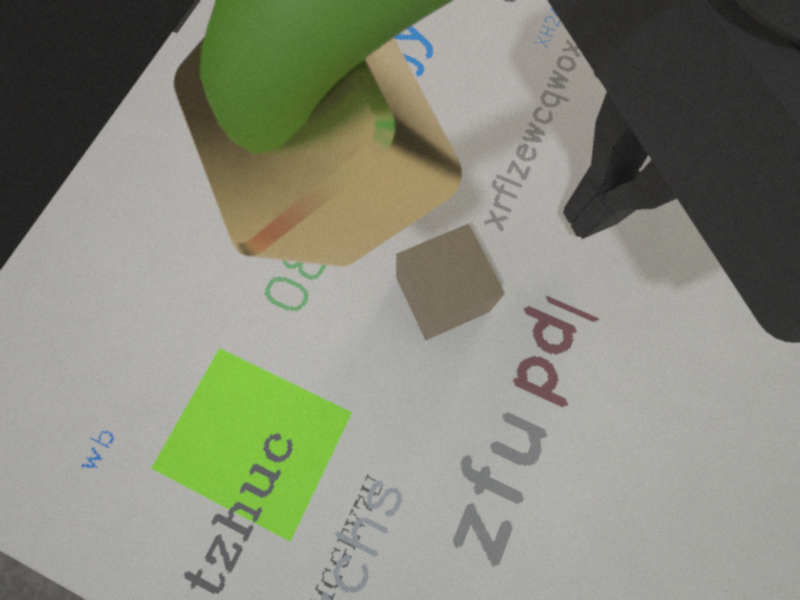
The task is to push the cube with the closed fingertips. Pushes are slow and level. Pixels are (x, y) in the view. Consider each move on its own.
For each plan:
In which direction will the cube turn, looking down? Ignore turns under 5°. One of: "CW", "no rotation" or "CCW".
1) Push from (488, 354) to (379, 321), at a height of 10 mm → CW
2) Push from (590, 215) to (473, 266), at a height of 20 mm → no rotation
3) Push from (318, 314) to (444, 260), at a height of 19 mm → CW
